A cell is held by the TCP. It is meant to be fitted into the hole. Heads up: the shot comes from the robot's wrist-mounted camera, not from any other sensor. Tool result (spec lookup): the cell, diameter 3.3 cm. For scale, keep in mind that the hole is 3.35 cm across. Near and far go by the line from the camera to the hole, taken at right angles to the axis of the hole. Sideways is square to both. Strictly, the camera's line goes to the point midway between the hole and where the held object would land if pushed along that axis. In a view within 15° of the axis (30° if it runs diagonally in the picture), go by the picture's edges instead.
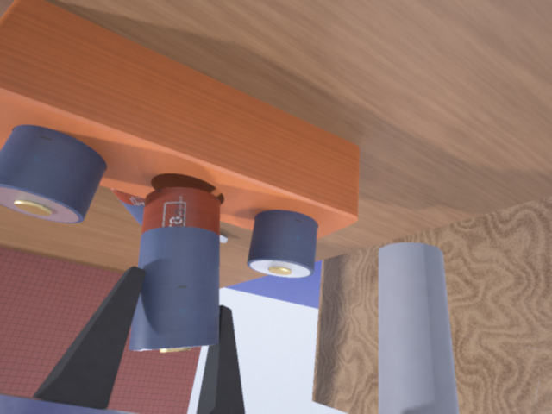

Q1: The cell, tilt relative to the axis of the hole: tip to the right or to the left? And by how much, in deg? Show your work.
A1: Tip at (183, 202)
50 mm back along its center line: (177, 317)
If it were straight, that would be at (150, 315)
The difference has a component of 25.9 px to the right
At about 2.62 px/mm, that's 25.9 / 2.62 = 9.9 mm
Its tail end leans asin(9.9 / 50) = 11° that way, so its tip points to the left
Answer: 11 degrees left
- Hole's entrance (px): (188, 192)
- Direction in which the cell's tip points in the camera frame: [-0.06, -0.93, 0.37]
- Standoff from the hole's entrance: 4.6 mm
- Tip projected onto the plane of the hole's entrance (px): (186, 193)
